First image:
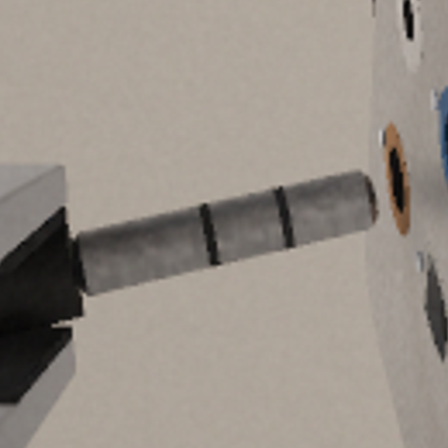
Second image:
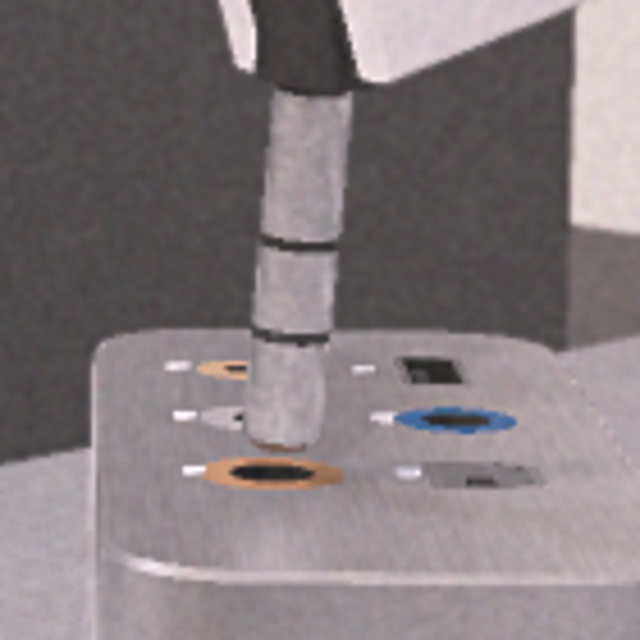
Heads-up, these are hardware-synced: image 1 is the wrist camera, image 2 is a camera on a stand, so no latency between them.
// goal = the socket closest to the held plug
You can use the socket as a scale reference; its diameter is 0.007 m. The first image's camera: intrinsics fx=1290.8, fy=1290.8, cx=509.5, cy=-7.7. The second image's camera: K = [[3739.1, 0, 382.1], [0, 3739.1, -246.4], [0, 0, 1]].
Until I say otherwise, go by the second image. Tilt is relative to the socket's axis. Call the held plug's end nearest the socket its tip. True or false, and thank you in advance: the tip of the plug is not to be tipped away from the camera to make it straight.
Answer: True

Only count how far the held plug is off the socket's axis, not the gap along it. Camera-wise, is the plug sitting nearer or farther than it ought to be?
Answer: nearer

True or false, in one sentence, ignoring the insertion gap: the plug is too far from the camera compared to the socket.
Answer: False, it is not too far from the camera.

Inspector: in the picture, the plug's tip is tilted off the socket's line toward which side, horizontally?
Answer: Left

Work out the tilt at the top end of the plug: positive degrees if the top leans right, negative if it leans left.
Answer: +3.8°
